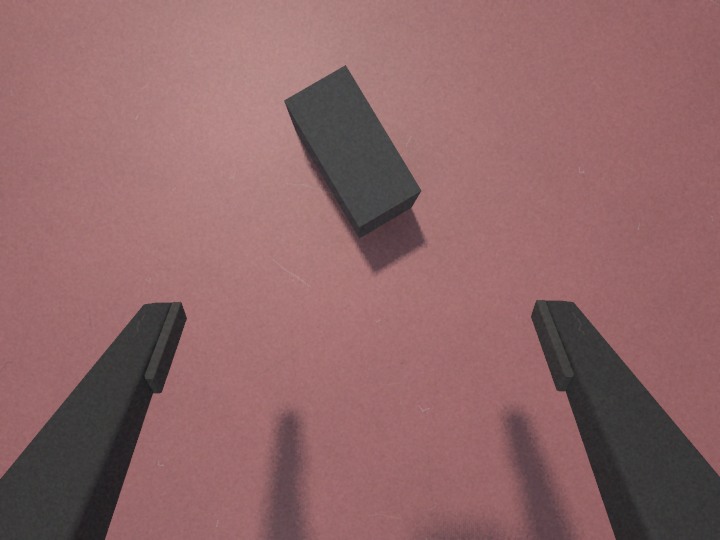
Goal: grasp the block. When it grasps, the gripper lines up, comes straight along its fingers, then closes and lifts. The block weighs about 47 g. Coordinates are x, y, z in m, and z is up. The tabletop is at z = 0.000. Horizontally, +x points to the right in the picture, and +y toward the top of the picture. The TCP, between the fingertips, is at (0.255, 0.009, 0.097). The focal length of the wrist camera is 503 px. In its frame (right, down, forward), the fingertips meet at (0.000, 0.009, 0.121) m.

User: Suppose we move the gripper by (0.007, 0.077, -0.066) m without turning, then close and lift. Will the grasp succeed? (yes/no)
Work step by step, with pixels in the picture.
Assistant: Open fingertips: (267, 102) and (488, 101)
Their height above the table: 0.031 m
Way in: clear.
The fingers overlap it by 0.009 m from their tips.
Width at the pads: 0.029 m
Once gripped, the pads press on it about 15° from head-on.
Weight: about 47 g
Center of mass: (353, 158)
The pads can hold that.
Answer: yes

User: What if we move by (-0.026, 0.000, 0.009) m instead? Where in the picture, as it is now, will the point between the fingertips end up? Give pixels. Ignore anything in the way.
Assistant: (244, 309)

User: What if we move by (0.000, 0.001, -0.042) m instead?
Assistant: (358, 304)

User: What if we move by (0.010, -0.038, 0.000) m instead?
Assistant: (400, 470)

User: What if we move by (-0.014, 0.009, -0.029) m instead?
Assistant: (312, 275)

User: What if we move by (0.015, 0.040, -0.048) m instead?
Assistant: (404, 187)

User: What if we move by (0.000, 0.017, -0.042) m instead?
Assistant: (358, 253)

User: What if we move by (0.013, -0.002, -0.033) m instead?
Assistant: (401, 311)

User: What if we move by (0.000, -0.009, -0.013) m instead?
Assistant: (358, 342)
